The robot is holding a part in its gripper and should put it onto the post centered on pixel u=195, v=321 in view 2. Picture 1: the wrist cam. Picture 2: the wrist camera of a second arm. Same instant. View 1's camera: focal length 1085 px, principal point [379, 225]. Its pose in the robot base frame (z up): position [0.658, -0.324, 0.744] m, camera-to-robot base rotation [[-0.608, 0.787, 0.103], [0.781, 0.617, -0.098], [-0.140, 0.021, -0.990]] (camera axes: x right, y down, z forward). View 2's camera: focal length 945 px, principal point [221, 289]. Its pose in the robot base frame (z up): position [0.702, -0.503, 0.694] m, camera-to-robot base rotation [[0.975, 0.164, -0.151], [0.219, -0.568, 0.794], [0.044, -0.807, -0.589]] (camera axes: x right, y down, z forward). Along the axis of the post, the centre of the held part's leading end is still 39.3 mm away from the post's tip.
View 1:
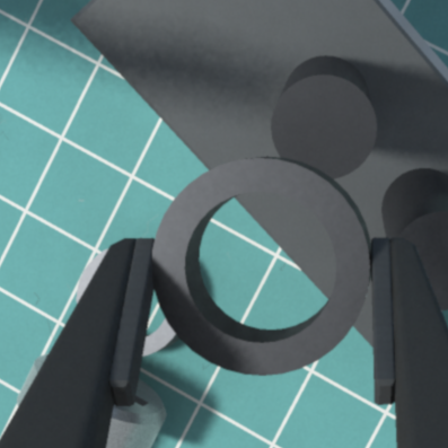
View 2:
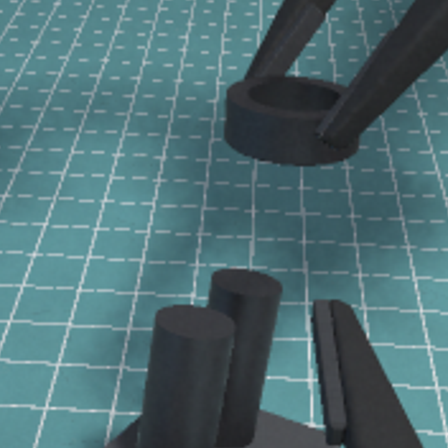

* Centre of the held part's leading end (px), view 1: [270, 259]
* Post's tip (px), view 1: [324, 127]
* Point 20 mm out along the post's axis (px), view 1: [322, 148]
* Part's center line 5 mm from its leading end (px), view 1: [264, 263]
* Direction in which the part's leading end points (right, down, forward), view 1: [0.03, -0.08, 1.00]
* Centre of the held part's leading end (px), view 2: [291, 141]
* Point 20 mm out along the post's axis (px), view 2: [210, 227]
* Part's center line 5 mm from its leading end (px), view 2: [293, 115]
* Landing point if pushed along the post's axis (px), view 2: [255, 332]
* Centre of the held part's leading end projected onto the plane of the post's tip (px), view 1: [284, 195]
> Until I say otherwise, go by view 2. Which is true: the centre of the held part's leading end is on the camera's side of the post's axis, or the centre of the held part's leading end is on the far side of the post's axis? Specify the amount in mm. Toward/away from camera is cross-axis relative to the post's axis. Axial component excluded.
0.1 mm to the camera's side
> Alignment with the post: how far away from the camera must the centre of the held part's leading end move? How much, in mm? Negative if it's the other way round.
0.1
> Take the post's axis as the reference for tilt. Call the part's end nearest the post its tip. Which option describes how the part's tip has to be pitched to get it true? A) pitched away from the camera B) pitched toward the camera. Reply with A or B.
B
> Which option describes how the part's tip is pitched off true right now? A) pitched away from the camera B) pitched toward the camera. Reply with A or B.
A
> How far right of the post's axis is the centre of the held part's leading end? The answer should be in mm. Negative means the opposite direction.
12.4
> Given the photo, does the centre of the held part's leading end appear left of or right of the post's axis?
Right
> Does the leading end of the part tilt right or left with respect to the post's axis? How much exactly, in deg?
5° right
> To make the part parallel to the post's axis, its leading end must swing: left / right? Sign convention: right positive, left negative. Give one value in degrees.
-5
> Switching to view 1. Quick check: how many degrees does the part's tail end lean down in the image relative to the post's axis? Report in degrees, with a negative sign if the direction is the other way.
-9
